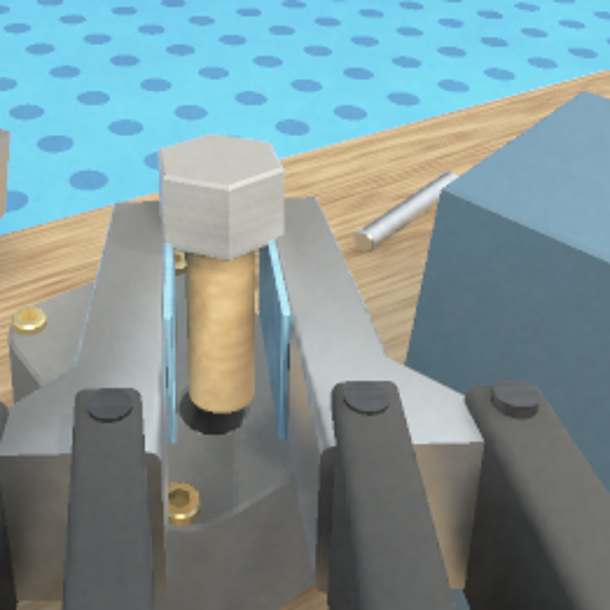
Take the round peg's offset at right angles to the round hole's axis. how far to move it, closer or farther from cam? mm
farther, 6 mm
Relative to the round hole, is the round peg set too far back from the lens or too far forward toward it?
Too far forward toward the lens, 6 mm.
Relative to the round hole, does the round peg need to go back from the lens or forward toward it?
Back from the lens, 6 mm.
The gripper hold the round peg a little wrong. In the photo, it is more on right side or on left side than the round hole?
Right side
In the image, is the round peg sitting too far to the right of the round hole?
Yes
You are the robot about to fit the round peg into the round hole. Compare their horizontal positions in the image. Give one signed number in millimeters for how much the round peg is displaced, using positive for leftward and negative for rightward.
-1 mm
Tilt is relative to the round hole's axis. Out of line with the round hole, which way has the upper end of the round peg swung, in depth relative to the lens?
Away from the lens
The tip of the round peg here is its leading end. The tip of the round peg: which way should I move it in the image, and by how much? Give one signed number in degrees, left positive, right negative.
4.0°
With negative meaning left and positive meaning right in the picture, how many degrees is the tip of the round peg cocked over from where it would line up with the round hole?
4.0°
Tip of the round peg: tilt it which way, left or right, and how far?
4.0° to the left
